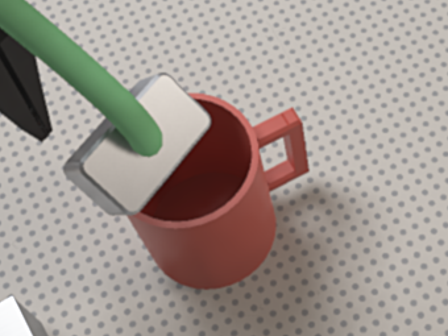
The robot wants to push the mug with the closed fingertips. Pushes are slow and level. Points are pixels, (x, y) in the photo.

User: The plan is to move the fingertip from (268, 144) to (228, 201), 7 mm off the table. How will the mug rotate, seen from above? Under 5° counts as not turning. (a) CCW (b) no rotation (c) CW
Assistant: b

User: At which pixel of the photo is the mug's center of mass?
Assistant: (209, 196)
